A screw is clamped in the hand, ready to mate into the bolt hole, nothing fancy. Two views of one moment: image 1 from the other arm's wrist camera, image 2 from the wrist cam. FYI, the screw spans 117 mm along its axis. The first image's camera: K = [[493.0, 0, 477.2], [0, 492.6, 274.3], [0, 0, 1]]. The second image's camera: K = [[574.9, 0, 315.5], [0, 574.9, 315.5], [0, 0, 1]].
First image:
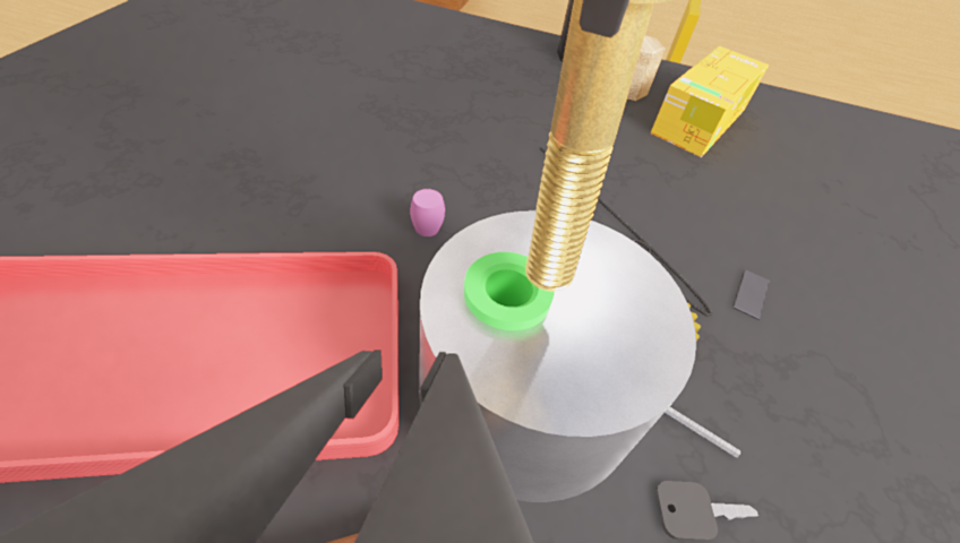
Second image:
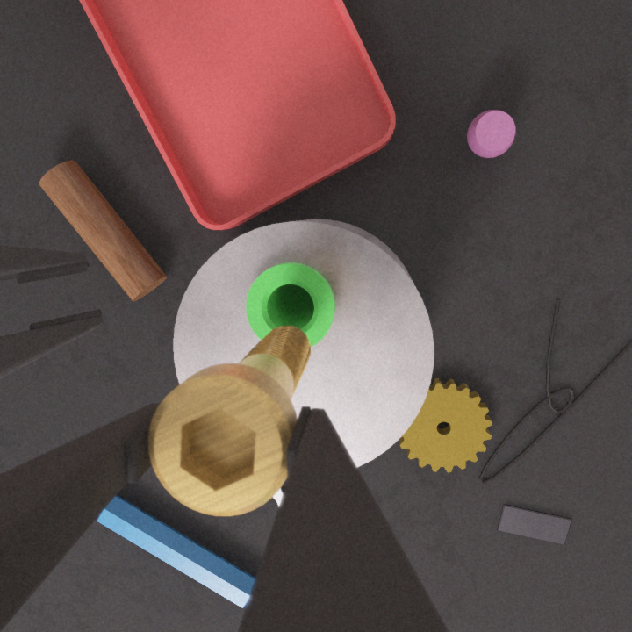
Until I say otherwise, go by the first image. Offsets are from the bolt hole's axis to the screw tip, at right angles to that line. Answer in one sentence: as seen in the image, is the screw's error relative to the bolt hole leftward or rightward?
Its error is rightward.
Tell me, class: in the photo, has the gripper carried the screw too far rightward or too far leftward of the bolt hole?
It has carried it too far rightward.
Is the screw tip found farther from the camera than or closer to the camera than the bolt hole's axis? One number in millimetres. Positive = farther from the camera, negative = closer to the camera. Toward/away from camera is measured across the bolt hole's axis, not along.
-0.5
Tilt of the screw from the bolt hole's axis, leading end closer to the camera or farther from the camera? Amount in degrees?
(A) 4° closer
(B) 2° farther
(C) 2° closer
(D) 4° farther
C
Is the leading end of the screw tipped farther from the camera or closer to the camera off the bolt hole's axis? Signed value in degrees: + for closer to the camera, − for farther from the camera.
2
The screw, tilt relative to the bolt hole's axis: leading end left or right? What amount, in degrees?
right, 3°
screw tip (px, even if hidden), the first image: (549, 273)
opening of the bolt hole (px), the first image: (509, 284)
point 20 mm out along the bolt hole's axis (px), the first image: (517, 252)
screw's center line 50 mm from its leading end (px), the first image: (574, 166)
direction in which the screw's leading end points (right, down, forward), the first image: [-0.06, 0.69, 0.73]
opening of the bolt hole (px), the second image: (289, 308)
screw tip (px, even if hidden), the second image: (287, 348)
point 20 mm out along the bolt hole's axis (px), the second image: (282, 316)
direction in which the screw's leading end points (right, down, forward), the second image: [0.07, -0.12, 0.99]
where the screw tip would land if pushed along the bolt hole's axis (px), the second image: (292, 341)
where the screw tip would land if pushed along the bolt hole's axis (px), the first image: (542, 294)
